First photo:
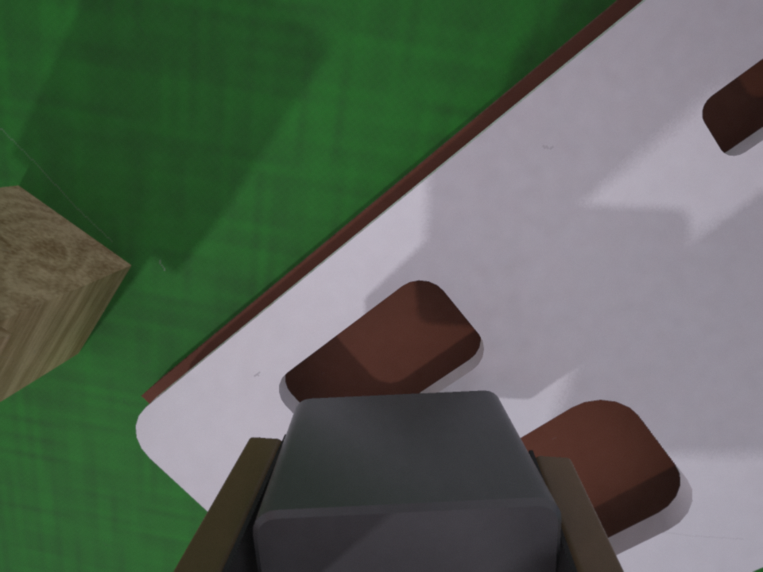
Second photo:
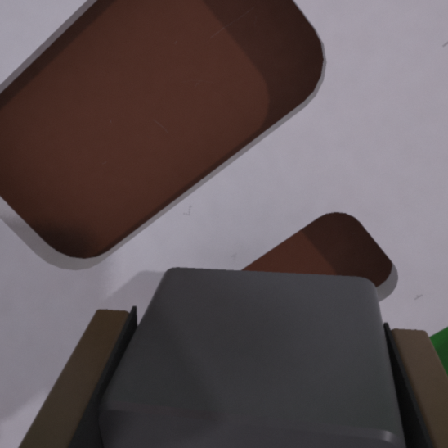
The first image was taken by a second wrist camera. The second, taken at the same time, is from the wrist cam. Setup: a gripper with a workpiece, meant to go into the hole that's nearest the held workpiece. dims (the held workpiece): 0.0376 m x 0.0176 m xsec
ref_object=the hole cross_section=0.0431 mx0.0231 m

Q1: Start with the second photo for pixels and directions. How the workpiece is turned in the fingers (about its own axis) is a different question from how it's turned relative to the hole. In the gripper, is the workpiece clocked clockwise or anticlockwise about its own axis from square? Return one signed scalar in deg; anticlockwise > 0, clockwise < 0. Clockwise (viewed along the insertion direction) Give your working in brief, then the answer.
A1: Across its leading end, its midline runs from [170, 303] to [370, 317]
Square in the fingers, that would run from [169, 298] to [370, 323]
So it's rolled about 4° anticlockwise
Answer: +4
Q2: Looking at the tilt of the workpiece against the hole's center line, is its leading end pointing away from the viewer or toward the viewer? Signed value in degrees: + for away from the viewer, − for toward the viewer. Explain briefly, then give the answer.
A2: Leading end at [266, 310]
20 mm back along its center line: [252, 407]
If it were straight, that would be at [265, 400]
The difference has a component of 7.5 px away from the viewer
At about 5.65 px/mm, that's 7.5 / 5.65 = 1.3 mm
Its back end leans asin(1.3 / 20) = 4° that way, so its leading end points toward the viewer
Answer: -4
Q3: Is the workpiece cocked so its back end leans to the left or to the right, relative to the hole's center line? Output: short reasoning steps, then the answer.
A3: Leading end at [266, 310]
20 mm back along its center line: [252, 407]
If it were straight, that would be at [265, 400]
The difference has a component of 13.1 px to the left
At about 7.14 px/mm, that's 13.1 / 7.14 = 1.8 mm
Its back end leans asin(1.8 / 20) = 5° that way, so its leading end points to the right
Answer: Left
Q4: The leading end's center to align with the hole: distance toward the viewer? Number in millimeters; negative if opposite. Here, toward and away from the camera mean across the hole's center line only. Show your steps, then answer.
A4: The second photo: leading end at [266, 310], hole at [290, 298]
The first photo: leading end at [398, 436], hole at [377, 371]
Let g be the gap along the axis, d the offset away from the second photo's camera, and s the offset to the right in the second photo
s ≈ -4.6 mm
In the second photo it looks 1.9 mm out along the axis: 0.58 g + 0.82 d + 0.03 s = 1.9
In the first photo it looks 10.9 mm out along the axis: 0.49 g - 0.85 d + 0.19 s = 10.9
Solving: g = 12.7 mm, d = -6.5 mm
Answer: -6.5
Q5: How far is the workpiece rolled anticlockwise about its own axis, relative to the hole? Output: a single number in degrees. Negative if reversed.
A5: -37
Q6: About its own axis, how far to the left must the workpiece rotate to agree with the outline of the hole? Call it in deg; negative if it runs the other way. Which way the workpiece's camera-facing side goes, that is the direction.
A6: +37
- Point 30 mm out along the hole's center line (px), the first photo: [359, 471]
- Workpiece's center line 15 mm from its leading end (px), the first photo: [403, 491]
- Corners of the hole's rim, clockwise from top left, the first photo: [267, 387], [425, 268], [495, 354], [337, 459]
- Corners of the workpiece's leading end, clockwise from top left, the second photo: [165, 267], [373, 278], [368, 353], [174, 337]
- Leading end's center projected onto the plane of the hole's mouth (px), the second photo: [267, 271]
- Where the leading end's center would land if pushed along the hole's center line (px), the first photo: [401, 398]
